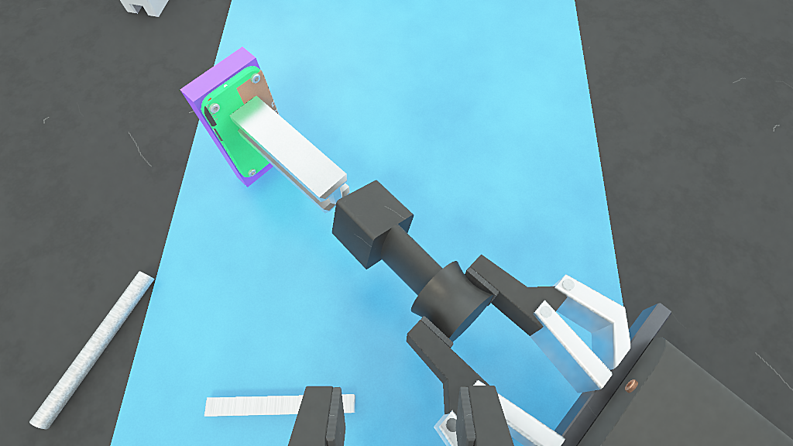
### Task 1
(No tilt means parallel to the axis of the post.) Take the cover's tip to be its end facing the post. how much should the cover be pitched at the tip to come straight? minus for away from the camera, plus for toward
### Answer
+4.3°
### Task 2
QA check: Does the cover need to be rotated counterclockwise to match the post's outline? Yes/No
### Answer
Yes
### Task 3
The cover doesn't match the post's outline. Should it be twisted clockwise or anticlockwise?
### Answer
anticlockwise
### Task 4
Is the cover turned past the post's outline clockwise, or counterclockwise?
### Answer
clockwise
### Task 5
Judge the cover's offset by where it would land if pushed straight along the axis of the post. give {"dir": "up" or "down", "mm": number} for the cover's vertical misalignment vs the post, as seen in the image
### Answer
{"dir": "up", "mm": 1.4}
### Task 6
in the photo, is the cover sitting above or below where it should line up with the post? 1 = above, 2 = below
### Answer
1
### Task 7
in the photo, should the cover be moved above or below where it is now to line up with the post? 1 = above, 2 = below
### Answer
2
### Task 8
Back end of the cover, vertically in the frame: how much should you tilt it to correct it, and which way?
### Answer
3.0°, up
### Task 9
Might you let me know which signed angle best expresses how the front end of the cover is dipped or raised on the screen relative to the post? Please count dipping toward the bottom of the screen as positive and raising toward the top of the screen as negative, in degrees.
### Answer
-3.0°
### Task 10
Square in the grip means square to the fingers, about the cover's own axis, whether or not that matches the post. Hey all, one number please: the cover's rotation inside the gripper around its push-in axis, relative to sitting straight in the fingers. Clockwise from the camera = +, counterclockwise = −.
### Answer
18.9°
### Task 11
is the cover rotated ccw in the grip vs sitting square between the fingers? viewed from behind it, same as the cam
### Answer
no
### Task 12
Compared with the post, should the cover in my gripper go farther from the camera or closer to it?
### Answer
It should go farther from the camera.
